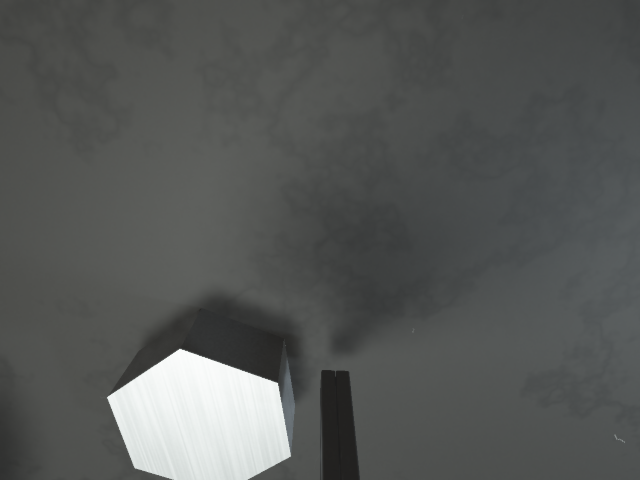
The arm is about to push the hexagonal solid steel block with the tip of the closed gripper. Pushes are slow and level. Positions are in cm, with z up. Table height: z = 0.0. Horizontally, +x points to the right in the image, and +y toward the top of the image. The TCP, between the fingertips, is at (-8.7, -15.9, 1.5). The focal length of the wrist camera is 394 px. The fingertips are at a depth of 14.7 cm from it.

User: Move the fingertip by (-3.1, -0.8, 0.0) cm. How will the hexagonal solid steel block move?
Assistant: It slides along with almost no turn.
